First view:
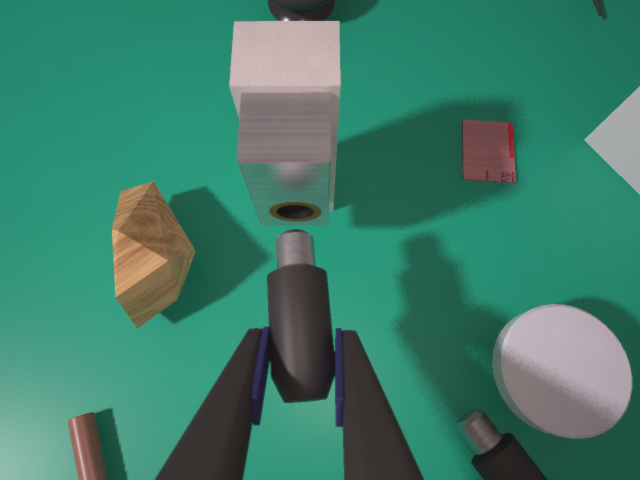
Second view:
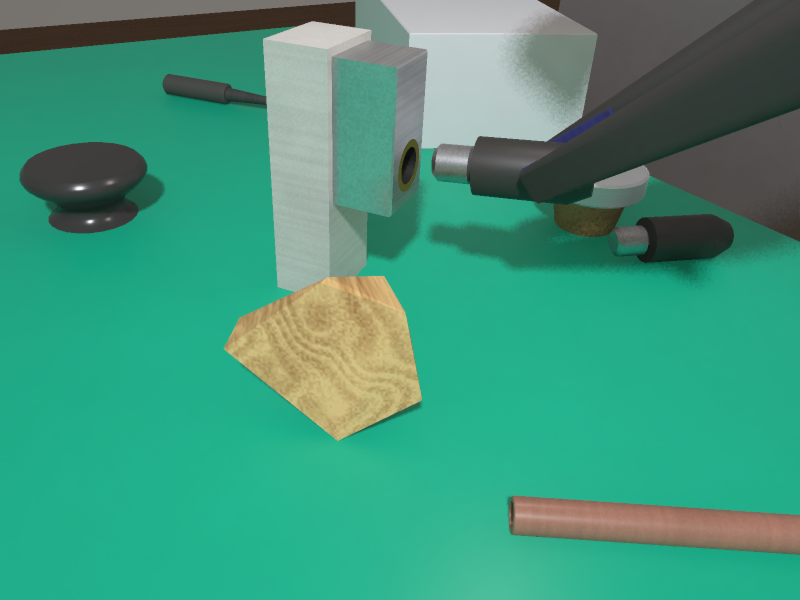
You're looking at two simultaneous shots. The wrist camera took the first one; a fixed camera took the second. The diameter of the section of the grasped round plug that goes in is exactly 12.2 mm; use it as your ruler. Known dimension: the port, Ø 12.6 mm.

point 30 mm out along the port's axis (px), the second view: (495, 183)
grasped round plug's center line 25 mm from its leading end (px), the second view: (510, 169)
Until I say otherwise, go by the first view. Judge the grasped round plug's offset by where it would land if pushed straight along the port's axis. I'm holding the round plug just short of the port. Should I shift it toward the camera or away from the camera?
I should shift it away from the camera.
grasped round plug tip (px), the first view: (294, 234)
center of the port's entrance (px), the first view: (295, 212)
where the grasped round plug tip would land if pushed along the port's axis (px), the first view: (294, 208)
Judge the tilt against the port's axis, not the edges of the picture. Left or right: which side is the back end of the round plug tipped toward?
Right
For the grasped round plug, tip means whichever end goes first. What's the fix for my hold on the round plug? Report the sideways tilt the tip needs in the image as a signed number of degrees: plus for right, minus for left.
4°
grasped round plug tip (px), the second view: (435, 161)
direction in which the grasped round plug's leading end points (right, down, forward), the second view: [-0.95, -0.15, 0.29]
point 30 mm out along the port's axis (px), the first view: (293, 300)
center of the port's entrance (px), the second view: (408, 165)
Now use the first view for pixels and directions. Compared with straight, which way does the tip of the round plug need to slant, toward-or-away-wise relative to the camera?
Toward the camera
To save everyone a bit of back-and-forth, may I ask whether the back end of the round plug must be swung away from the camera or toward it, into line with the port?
Away
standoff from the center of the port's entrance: 0.9 cm
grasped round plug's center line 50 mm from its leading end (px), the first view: (305, 397)
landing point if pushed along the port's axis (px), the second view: (409, 156)
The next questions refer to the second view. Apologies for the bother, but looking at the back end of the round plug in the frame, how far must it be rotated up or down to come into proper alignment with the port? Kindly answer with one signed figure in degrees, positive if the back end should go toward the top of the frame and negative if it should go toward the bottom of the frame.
-6°
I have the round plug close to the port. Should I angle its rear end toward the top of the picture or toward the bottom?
Bottom
